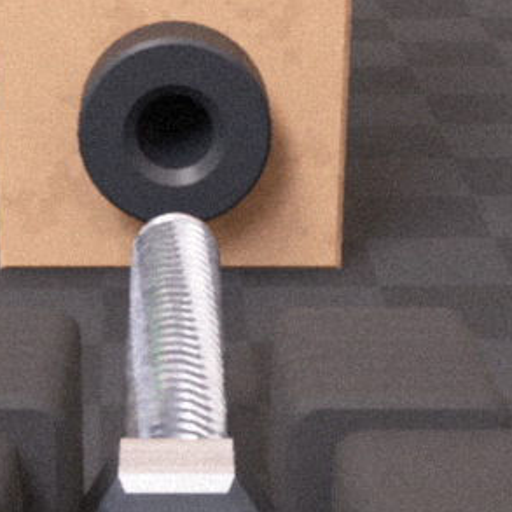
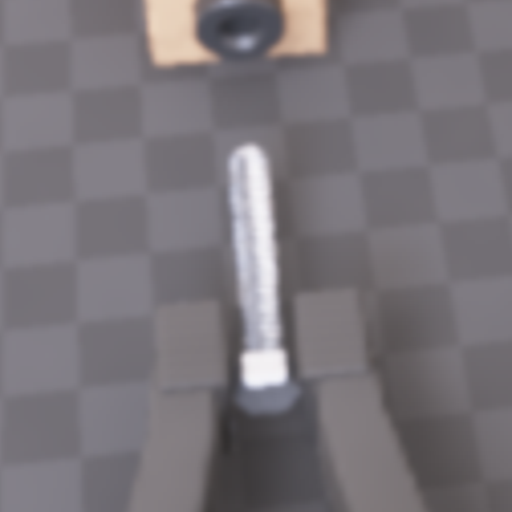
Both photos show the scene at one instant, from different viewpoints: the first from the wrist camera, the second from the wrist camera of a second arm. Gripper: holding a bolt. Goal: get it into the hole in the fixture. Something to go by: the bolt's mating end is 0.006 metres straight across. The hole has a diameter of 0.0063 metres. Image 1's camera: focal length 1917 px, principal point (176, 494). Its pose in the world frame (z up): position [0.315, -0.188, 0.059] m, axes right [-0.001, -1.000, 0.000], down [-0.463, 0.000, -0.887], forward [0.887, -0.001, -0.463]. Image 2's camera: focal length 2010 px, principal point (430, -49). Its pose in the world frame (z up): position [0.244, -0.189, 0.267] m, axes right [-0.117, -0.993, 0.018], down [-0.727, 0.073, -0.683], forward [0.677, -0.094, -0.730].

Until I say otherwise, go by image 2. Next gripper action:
It's lined up and straight, so guide it straight in.
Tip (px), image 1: (175, 253)
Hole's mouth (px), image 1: (174, 135)
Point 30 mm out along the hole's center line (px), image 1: (174, 271)
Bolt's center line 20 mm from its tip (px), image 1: (175, 374)
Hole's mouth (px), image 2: (240, 31)
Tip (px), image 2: (249, 159)
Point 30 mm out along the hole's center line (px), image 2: (250, 176)
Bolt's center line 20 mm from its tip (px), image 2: (257, 265)
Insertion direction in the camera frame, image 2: [-0.12, -0.73, 0.68]
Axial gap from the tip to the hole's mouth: 26.5 mm
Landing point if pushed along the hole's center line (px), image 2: (240, 31)
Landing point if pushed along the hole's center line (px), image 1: (175, 136)
